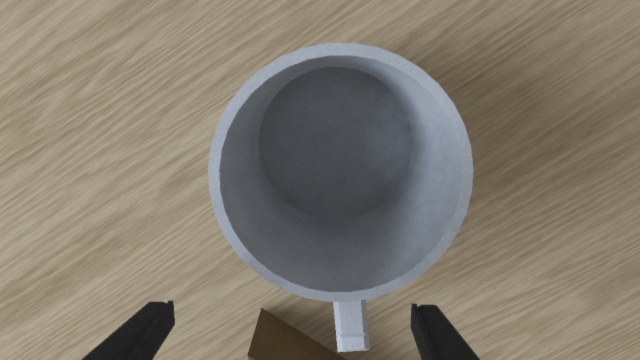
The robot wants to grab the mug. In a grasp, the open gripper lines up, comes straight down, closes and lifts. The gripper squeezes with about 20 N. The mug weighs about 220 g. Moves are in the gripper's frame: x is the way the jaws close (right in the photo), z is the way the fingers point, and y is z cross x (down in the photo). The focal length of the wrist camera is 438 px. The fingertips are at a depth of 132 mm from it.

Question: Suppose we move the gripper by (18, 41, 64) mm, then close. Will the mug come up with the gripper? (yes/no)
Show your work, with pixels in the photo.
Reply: Open fingertips: (265, 323) and (419, 325)
Their height above the table: 33 mm
Way in: clear.
Between the pads: nothing. They close 6 mm to the side of it.
Answer: no
